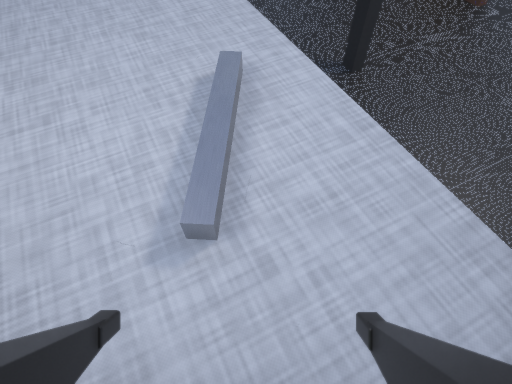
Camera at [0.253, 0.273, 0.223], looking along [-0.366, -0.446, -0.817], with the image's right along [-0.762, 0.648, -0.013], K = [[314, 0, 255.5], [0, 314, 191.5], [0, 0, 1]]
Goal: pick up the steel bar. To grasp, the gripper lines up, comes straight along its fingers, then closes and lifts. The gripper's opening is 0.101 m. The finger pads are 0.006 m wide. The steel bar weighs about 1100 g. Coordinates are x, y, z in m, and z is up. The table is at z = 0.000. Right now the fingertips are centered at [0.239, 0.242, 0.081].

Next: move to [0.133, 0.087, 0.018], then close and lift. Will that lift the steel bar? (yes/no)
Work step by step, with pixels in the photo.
Open fingertips: [174, 128] and [281, 128]
Their height above the table: 0.018 m
Way in: clear.
The fingers overlap it by 0.011 m from their tips.
Width at the pads: 0.024 m
Once gripped, the pads press on it head-on.
Weight: about 1100 g
Center of mass: [218, 128]
The pads can hold that.
Answer: yes

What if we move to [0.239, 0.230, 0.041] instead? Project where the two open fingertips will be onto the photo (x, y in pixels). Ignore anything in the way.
[137, 320] and [320, 321]

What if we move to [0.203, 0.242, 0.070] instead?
[194, 276] and [396, 278]
